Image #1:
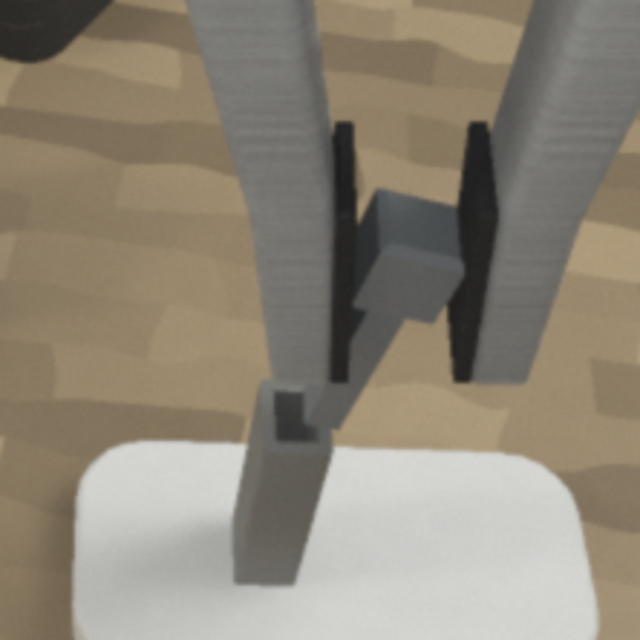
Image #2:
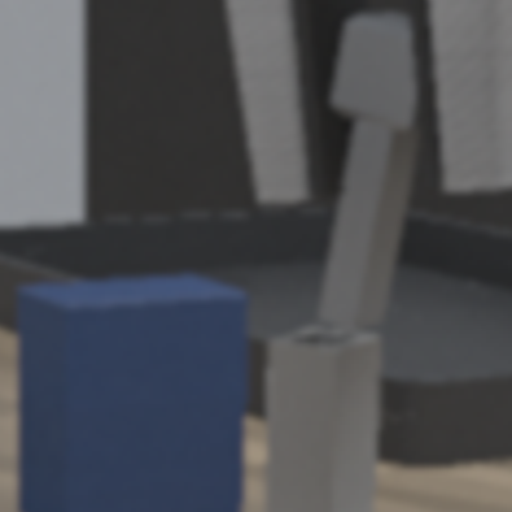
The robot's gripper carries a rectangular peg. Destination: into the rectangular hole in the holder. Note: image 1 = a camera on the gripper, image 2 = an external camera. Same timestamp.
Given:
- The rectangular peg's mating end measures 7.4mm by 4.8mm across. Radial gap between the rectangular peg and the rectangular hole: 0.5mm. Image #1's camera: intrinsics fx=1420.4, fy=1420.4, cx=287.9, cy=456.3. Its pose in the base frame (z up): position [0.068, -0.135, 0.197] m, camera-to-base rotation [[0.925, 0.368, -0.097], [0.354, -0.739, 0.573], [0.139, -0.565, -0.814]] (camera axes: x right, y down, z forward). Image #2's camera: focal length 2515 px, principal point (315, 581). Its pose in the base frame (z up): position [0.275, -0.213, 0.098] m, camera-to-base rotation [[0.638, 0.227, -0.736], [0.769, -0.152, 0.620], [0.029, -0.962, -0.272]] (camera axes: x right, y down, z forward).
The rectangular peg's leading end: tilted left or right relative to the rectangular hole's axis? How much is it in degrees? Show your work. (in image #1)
Leading end at (321, 405)
30 mm back along its center line: (405, 257)
If it were straight, that would be at (362, 251)
The difference has a component of 43.3 px right
At about 8.6 px/mm, that's 43.3 / 8.6 = 5.0 mm
Its tail end leans asin(5.0 / 30) = 10° that way, so its leading end points left
Answer: Left, 10 degrees

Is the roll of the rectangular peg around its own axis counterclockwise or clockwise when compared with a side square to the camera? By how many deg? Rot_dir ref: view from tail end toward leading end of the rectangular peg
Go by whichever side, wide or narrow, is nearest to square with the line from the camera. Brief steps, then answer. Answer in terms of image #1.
Across its leading end, its midline runs from (304, 401) to (338, 408)
Square to the camera, that would run from (305, 396) to (337, 414)
So it's rolled about 24° counterclockwise
Answer: Counterclockwise, 24 degrees

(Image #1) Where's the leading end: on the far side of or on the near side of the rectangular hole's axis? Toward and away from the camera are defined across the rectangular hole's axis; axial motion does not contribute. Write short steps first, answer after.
Image #1: leading end at (321, 405), rectangular hole at (296, 416)
Image #2: leading end at (350, 321), rectangular hole at (325, 338)
Let g be the gap along the axis, d the offset away from image #1's camera, and s the offset to the right in image #1
s ≈ 2.9 mm
In image #1 it looks 2.3 mm out along the axis: 0.6 g + 0.8 d - 0.01 s = 2.3
In image #2 it looks 2.2 mm out along the axis: 0.98 g + 0.13 d - 0.12 s = 2.2
Solving: g = 2.5 mm, d = 1.1 mm
Answer: Far side

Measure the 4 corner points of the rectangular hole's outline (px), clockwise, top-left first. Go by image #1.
(273, 390), (315, 392), (319, 443), (276, 441)

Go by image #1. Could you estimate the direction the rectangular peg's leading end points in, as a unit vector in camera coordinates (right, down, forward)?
[-0.31, 0.55, 0.78]

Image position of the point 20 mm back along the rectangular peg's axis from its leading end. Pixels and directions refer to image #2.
(382, 157)

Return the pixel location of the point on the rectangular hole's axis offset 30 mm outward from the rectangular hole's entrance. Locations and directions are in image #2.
(333, 85)

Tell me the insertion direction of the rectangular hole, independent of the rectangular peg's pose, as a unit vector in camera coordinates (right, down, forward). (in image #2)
[-0.03, 0.96, 0.27]

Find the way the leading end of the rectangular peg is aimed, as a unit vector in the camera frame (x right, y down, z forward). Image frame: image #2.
[-0.18, 0.92, 0.34]

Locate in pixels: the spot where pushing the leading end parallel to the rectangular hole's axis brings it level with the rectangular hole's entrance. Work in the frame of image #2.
(349, 341)

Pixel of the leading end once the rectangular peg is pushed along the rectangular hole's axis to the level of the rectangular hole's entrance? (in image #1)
(318, 415)
